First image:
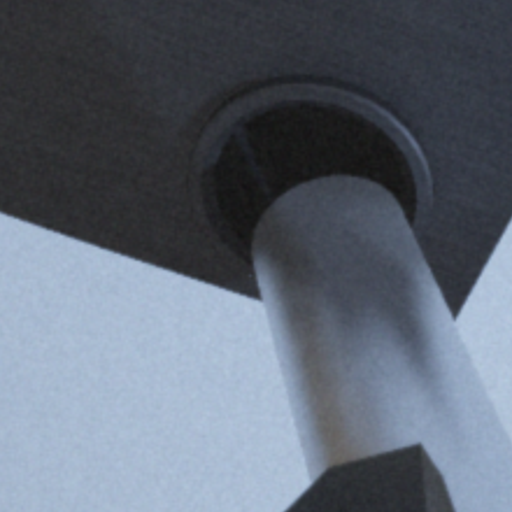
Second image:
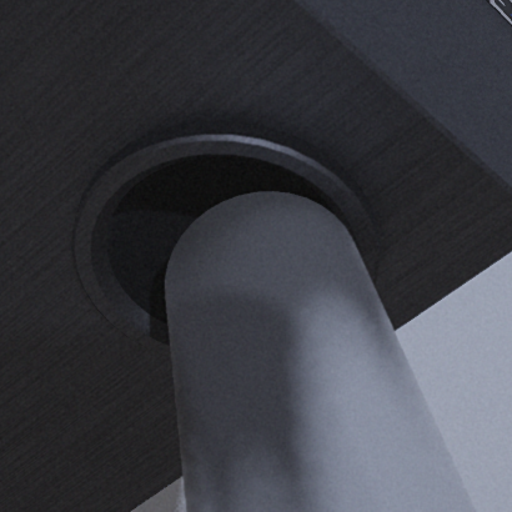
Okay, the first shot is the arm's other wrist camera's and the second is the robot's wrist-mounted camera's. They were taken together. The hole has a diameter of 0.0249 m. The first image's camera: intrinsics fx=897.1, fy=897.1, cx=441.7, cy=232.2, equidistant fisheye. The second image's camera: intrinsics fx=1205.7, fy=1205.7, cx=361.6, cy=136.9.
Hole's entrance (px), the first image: (307, 198)
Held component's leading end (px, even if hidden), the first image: (325, 231)
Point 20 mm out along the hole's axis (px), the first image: (285, 298)
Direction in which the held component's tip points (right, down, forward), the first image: [-0.31, -0.61, 0.73]
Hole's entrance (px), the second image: (225, 262)
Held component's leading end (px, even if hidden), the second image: (261, 273)
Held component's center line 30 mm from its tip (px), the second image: (307, 442)
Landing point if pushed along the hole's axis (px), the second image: (263, 256)
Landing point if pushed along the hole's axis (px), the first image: (328, 219)
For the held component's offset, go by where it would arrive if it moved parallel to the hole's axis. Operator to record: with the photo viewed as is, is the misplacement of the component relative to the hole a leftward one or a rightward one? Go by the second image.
Rightward
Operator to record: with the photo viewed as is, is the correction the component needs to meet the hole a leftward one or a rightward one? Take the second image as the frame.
Leftward
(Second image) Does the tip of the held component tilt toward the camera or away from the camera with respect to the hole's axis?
Away
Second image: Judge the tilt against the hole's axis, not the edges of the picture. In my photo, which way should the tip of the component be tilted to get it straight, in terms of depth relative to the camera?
Toward the camera
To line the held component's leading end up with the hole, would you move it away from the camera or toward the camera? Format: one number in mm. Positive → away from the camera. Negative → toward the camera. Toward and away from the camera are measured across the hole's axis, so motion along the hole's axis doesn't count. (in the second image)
+1
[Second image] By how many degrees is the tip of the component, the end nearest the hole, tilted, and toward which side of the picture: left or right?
9.0° to the left
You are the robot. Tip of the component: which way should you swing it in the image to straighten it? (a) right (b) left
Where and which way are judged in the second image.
a
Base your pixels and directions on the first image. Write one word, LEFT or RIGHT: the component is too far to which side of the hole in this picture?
RIGHT
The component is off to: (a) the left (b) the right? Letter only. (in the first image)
b
